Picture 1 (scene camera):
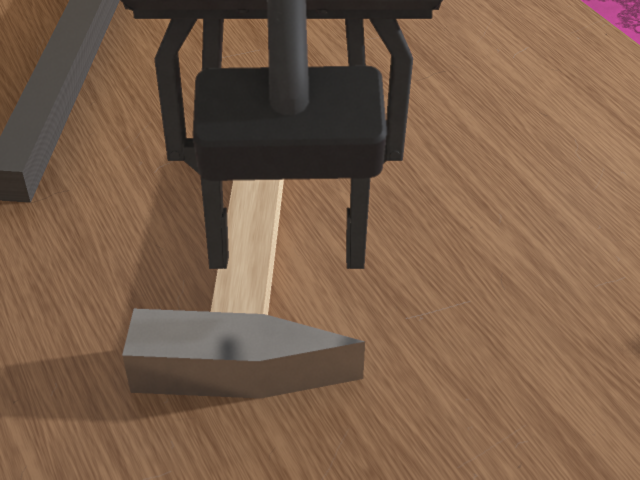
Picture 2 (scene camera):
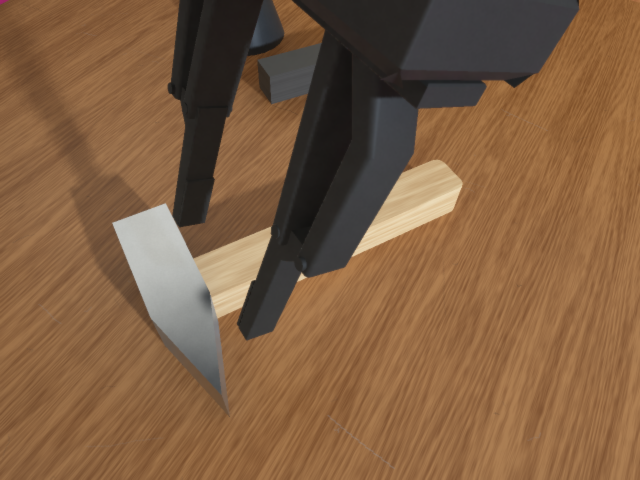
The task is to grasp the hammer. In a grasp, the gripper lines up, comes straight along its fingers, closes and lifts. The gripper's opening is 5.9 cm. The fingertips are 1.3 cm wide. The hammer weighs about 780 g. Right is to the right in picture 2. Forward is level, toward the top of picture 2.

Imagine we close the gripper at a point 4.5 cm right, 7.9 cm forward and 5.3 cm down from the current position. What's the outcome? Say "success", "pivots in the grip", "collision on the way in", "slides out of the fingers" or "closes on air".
collision on the way in
